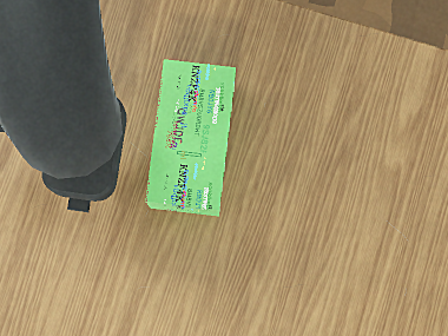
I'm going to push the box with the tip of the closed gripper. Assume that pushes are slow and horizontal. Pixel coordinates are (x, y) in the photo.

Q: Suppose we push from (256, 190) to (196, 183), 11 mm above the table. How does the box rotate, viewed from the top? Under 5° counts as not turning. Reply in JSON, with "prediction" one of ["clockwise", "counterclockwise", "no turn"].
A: {"prediction": "clockwise"}

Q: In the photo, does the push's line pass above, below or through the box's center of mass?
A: Below it

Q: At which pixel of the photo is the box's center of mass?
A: (192, 139)

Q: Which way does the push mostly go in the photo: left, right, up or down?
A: left
